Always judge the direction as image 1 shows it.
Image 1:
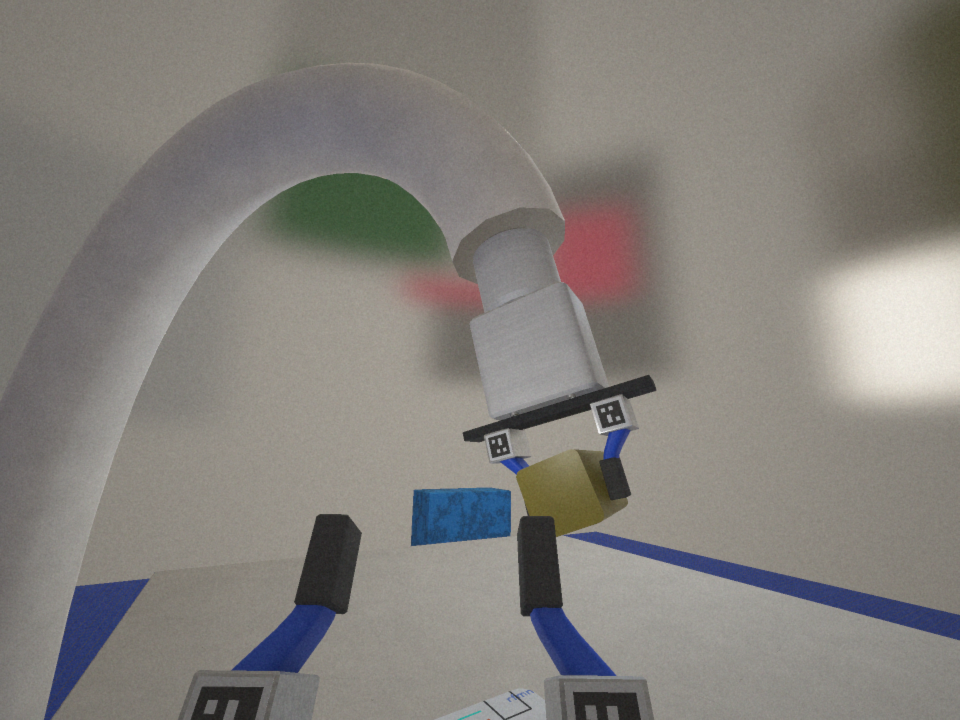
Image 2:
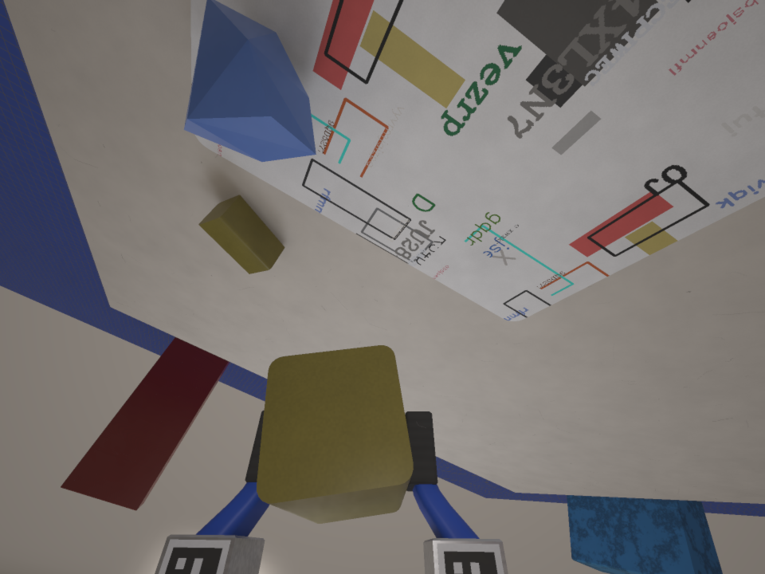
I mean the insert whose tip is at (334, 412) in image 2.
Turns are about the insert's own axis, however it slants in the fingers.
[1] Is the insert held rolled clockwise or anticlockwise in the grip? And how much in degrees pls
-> Anticlockwise, 8 degrees
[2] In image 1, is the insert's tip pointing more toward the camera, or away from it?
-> Toward
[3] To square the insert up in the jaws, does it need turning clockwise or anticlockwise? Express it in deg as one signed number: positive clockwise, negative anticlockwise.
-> 8
